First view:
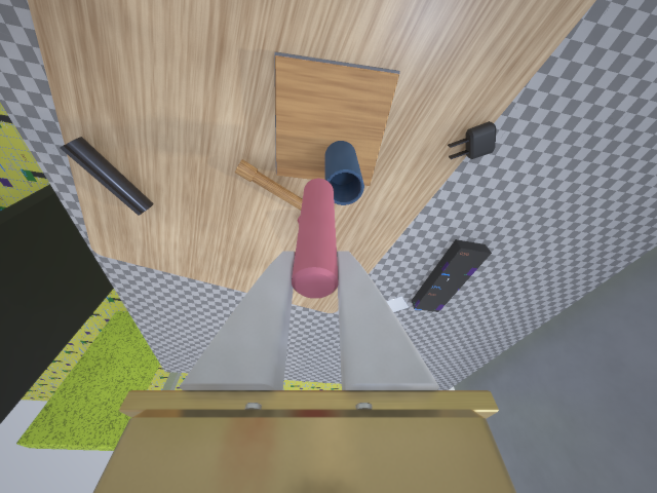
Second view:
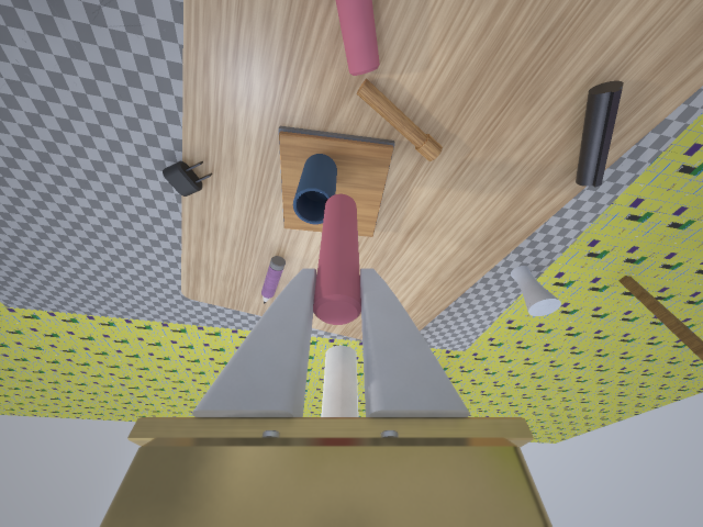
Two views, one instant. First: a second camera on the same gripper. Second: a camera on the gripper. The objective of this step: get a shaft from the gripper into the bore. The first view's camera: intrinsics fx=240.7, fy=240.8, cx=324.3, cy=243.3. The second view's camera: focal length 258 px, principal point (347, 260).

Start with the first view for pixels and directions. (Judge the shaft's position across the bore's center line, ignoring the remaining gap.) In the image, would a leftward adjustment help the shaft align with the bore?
No
